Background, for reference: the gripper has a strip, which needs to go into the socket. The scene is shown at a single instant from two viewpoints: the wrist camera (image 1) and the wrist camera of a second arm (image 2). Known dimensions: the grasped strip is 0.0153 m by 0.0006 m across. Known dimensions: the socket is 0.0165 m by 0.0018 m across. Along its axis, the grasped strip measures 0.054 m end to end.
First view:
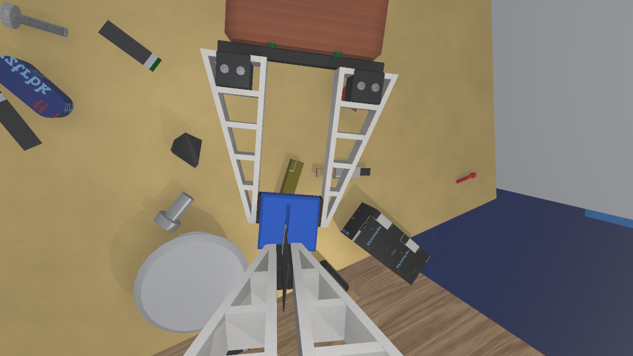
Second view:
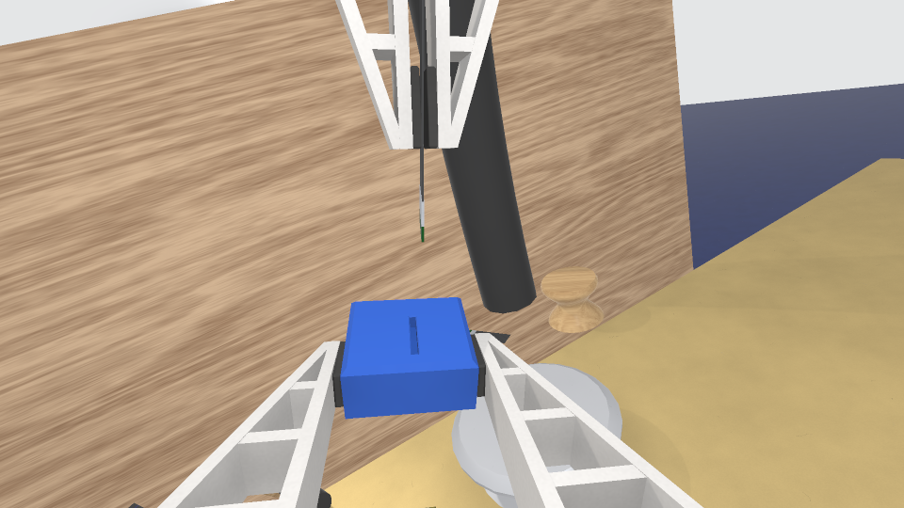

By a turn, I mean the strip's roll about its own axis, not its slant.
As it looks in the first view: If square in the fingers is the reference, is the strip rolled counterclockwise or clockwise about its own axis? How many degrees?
Clockwise, 7°
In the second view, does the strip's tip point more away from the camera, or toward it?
Away
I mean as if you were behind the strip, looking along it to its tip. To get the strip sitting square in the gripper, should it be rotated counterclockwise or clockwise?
Counterclockwise
